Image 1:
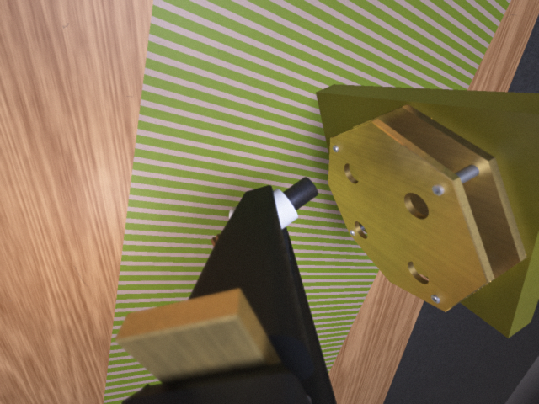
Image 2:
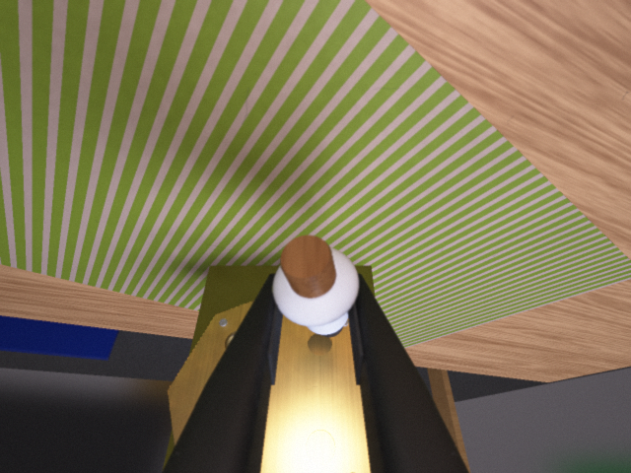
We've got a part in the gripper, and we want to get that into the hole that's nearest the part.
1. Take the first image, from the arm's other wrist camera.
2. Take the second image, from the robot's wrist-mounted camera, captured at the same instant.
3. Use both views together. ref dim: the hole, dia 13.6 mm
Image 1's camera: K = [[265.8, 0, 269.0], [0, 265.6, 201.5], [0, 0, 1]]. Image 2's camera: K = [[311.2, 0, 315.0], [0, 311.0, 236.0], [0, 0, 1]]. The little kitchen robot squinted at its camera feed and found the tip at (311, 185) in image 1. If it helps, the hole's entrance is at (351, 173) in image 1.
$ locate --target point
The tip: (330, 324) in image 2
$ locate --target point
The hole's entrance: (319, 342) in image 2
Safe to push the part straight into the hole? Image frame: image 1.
Not yet. Swing the part's rear end 8.4 deg toward the top of the picture and 4.0 deg toward the viewer, pivoting on its tip. Move the part 4 mm toward the bottom of the picture and 2 mm away from the viewer. Then guide it straight in.
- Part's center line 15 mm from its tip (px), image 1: (290, 200)
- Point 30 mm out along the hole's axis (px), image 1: (308, 195)
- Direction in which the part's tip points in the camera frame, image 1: [0.81, -0.57, 0.10]
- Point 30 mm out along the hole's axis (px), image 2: (320, 322)
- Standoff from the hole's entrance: 26 mm
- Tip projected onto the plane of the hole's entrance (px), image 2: (328, 341)
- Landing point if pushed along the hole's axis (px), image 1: (349, 166)
